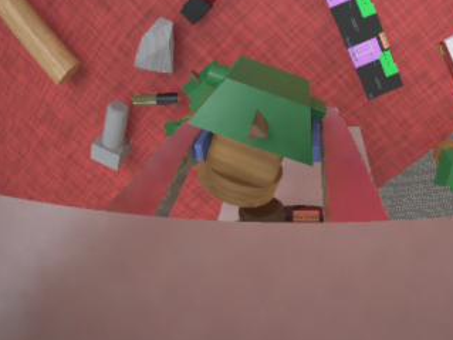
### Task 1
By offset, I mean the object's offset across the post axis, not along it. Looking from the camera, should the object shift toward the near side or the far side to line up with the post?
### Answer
Near side
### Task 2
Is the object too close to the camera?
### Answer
No.
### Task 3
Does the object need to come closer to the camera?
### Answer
Yes.
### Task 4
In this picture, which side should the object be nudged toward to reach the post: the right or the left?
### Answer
It should be nudged toward the right.
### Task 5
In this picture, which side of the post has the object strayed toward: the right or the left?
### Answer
It has strayed toward the left.
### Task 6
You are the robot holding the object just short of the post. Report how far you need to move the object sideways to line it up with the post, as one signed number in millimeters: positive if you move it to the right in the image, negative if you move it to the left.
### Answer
+7.6 mm
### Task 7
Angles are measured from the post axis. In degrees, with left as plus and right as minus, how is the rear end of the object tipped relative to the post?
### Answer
-21°
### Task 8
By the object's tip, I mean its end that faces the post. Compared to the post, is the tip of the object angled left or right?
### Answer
Left.
